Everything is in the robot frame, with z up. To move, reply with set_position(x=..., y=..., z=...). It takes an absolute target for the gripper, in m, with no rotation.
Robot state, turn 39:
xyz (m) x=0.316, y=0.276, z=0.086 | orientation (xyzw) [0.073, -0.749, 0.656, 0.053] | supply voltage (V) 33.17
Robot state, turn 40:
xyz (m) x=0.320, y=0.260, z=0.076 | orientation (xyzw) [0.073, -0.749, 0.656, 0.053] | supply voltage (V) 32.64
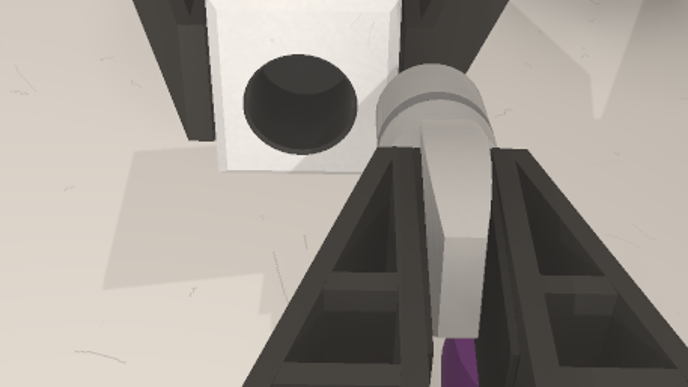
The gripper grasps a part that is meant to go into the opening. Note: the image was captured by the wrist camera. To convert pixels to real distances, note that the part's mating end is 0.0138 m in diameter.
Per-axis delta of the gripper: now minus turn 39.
x=0.004, y=-0.016, z=-0.010

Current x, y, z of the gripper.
x=0.320, y=0.260, z=0.076

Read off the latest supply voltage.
32.64 V

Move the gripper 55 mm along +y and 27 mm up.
set_position(x=0.320, y=0.315, z=0.103)
